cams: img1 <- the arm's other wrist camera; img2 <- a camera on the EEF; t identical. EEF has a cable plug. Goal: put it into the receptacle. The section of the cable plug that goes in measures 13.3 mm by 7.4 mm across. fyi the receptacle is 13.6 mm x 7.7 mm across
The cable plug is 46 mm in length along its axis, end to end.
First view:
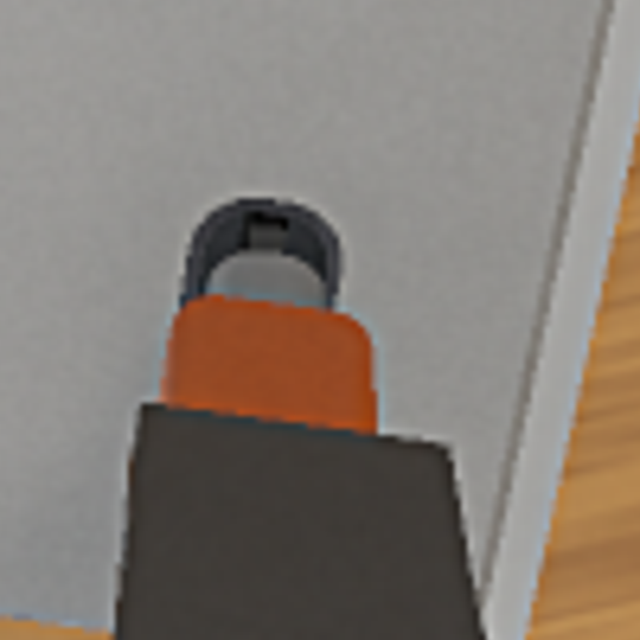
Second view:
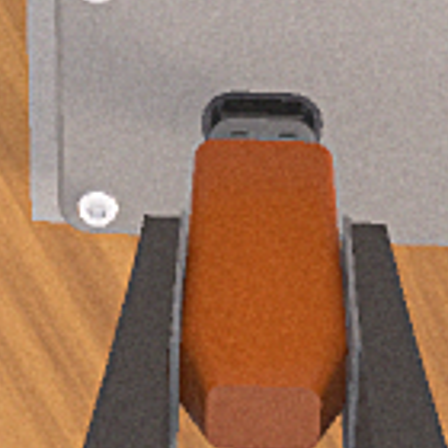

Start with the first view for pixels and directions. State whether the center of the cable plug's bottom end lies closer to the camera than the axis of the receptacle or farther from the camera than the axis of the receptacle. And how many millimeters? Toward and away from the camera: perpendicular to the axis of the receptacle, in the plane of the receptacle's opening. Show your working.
The first view: leading end at (256,343), receptacle at (256,307)
The second view: leading end at (262,143), receptacle at (262,125)
Let g be the gap along the axis, d the offset away from the first view's camera, and s the offset to the right in the first view
s ≈ 0.0 mm
In the first view it looks 2.2 mm out along the axis: 0.55 g + 0.84 d = 2.2
In the second view it looks 0.0 mm across the axis (right is positive): -0.99 d + 0.12 s = 0.0
Solving: g = 4.0 mm, d = 0.0 mm
Answer: 0.0 mm
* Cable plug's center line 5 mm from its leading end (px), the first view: (256,392)
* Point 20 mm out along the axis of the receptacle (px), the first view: (257,508)
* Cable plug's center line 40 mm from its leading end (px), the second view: (262,375)
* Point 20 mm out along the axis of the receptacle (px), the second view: (262,223)
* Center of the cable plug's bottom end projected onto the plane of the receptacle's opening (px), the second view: (262,125)
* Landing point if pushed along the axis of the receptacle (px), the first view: (256,306)
